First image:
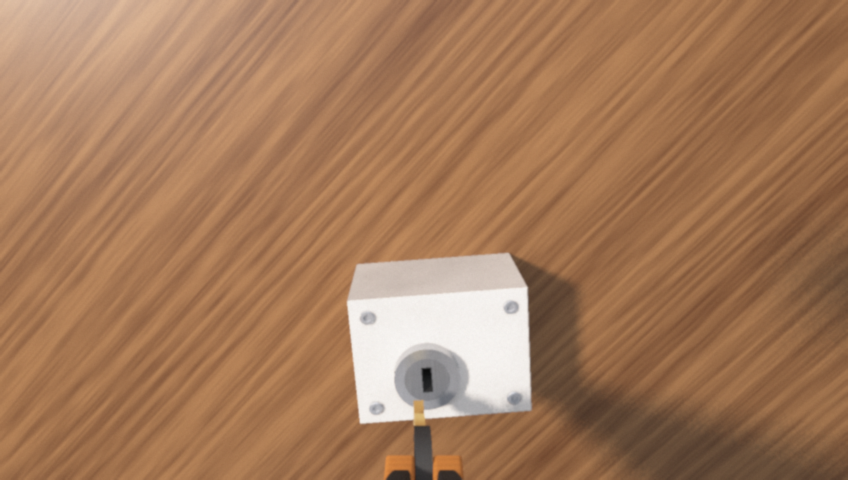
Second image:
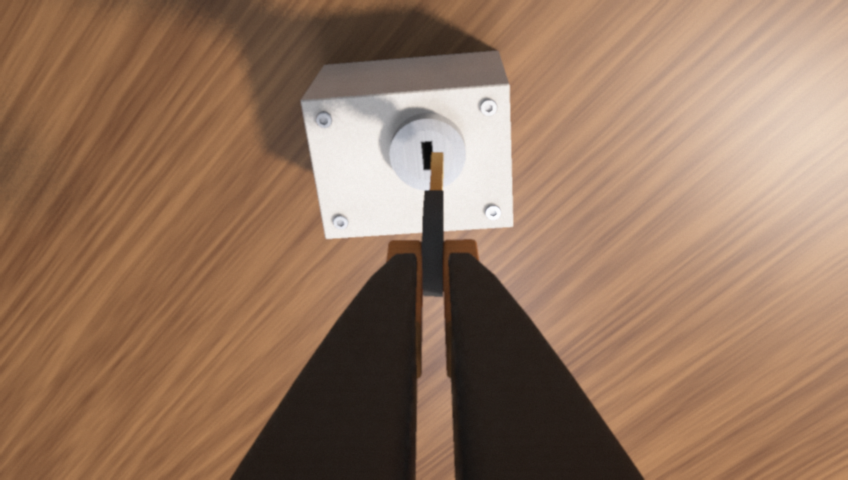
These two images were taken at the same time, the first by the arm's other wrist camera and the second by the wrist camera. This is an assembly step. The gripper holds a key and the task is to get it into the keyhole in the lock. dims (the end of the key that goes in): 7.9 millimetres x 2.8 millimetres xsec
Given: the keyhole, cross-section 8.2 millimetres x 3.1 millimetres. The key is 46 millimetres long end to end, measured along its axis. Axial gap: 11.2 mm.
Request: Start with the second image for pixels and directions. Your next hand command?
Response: Swing the key's tail end 5° to the near side, pivoting on its leading end. Twist it 4° counterclockwise, as seen from its tail end. Move the key 2.7 mm left and 3.0 mm to the far side. Then guide it straight in.
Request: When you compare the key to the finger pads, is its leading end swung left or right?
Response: Right
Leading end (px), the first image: (418, 407)
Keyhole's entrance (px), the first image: (427, 380)
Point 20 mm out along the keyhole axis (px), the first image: (429, 413)
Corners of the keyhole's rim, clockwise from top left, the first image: (421, 368), (431, 367), (433, 391), (423, 392)
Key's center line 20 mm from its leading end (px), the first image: (420, 439)
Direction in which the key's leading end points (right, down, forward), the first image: [-0.04, -0.17, 0.99]
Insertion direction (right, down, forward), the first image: [-0.02, -0.25, 0.97]
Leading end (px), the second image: (438, 161)
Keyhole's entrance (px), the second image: (427, 155)
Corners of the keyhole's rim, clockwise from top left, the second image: (420, 141), (432, 140), (434, 169), (423, 170)
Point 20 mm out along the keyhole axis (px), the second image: (425, 186)
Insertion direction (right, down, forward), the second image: [0.03, -0.47, 0.88]
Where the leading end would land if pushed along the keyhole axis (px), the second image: (438, 145)
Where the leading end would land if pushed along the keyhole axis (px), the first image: (417, 388)
